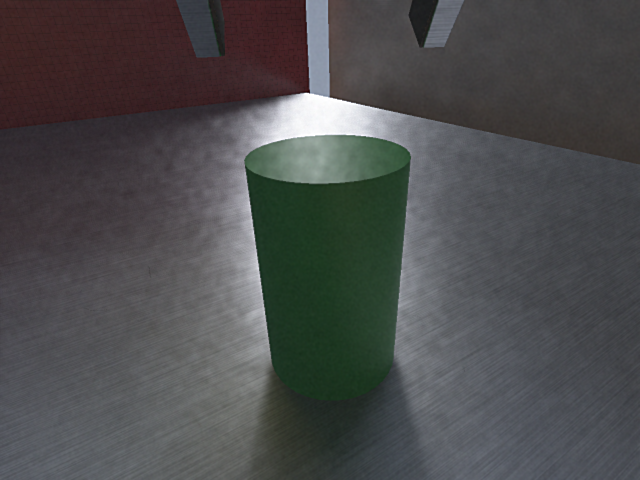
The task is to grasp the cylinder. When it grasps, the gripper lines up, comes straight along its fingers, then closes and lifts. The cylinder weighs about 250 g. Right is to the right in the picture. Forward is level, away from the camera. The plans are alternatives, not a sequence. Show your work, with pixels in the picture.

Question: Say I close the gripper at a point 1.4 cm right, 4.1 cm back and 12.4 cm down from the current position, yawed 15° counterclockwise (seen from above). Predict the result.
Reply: Open fingertips: (288, 409) and (432, 357)
Their height above the table: 1.3 cm
Way in: clear.
The fingers overlap it by 0.6 cm from their tips.
They only catch its edge, so the first finger pushes it aside.
Answer: A finger catches its edge, and pushes it aside.

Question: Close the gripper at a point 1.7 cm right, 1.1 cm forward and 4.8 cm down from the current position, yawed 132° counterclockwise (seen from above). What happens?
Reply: Open fingertips: (308, 149) and (434, 175)
Their height above the table: 8.8 cm
Way in: clear.
The fingers overlap it by 1.0 cm from their tips.
They meet a corner or a slope.
That's too steep for friction to hold.
Answer: It slips out as the fingers close.

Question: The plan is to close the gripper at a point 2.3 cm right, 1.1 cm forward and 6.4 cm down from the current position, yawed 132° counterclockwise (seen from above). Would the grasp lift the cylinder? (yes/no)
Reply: Open fingertips: (322, 180) and (446, 213)
Their height above the table: 7.2 cm
Way in: clear.
The fingers overlap it by 1.1 cm from their tips.
They only catch its edge, so the first finger pushes it aside.
Answer: no

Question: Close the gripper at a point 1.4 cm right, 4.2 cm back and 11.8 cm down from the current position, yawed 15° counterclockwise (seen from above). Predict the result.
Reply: Open fingertips: (287, 400) and (433, 348)
Their height above the table: 1.8 cm
Way in: clear.
The fingers overlap it by 0.4 cm from their tips.
They only catch its edge, so the first finger pushes it aside.
Answer: A finger catches its edge, and pushes it aside.

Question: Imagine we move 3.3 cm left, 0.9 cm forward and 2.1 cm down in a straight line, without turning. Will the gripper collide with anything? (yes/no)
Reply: Path of the gripper's tip: (321, 35) to (239, 97)
Height above the table: 13.6 cm to 11.6 cm
Nothing is in the way.
Answer: no

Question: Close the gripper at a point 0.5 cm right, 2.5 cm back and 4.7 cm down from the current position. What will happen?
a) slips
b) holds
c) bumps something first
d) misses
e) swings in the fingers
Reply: Open fingertips: (244, 197) and (431, 182)
Their height above the table: 9.0 cm
Way in: clear.
The fingers overlap it by 1.5 cm from their tips.
Width at the pads: 5.6 cm
Once gripped, the pads press on it about 15° from head-on.
Weight: about 250 g
Center of mass: (329, 265)
The pads can hold that.
Answer: b
